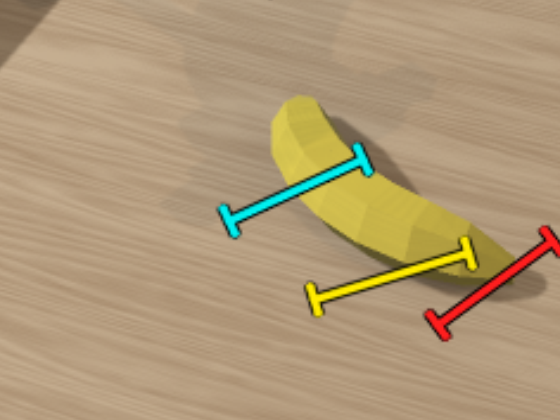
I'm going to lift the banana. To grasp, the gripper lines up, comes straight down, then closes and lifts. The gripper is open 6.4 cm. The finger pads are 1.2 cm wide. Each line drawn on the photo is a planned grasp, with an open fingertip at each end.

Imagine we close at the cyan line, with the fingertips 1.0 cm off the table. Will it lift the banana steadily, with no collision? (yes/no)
yes
